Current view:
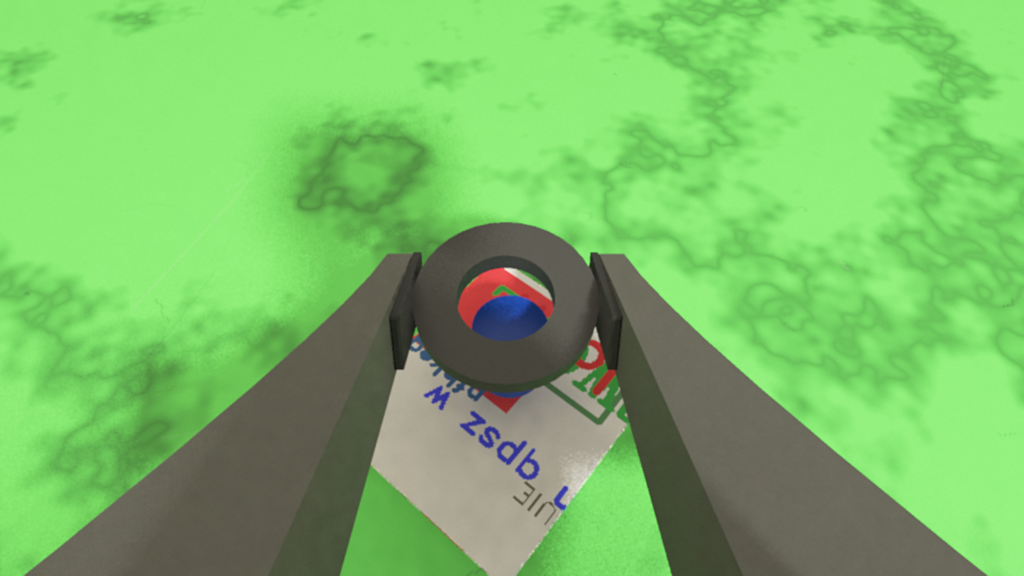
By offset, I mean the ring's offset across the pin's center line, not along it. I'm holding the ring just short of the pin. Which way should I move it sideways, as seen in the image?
Right.

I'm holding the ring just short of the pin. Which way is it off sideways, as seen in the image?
Left.

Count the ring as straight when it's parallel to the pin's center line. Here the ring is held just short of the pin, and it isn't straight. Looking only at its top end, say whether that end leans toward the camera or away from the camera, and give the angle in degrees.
Toward the camera, 4.0°
